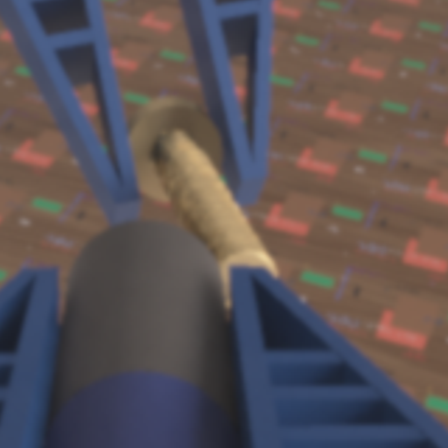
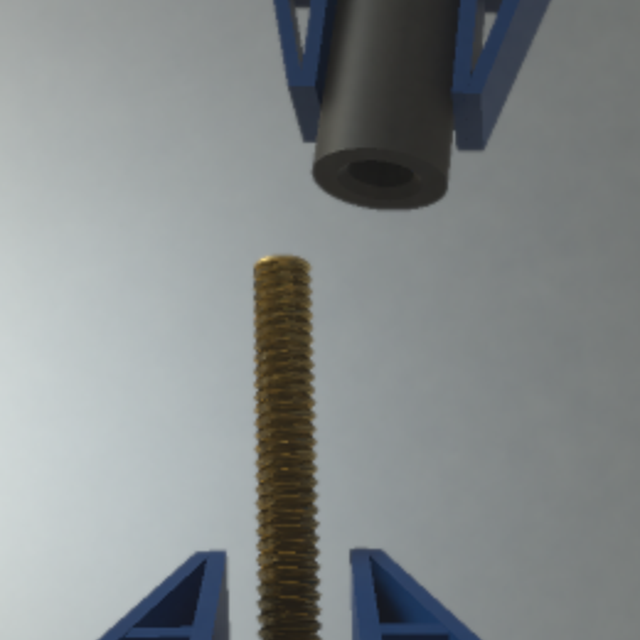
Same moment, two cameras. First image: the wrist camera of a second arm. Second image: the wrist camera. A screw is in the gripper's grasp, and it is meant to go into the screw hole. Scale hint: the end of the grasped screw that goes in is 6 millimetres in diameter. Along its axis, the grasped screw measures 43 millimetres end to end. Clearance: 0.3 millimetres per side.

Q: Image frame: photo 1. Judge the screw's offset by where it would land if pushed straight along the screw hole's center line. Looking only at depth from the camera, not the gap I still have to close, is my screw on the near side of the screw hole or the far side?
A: It's on the far side.
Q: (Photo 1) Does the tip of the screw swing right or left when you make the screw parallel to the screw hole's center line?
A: Left
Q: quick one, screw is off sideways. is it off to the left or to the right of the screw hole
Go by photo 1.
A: to the right
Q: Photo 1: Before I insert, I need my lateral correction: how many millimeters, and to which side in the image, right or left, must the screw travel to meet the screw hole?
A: 8.9 mm, left
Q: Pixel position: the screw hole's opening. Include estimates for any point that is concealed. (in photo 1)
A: (145, 296)
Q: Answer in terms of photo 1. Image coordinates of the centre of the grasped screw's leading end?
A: (246, 282)
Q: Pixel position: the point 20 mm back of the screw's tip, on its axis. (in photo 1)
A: (204, 207)
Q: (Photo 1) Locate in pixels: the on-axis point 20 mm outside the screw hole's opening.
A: (147, 212)
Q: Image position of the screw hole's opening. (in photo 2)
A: (379, 180)
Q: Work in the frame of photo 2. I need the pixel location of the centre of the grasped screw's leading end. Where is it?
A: (282, 265)
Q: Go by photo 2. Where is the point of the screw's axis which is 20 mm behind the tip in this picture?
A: (286, 462)
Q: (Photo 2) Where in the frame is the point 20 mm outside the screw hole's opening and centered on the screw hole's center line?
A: (355, 370)
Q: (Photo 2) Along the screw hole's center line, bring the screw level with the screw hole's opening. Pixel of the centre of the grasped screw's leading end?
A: (294, 186)
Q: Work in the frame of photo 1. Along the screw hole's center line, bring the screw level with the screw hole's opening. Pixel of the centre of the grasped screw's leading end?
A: (253, 324)
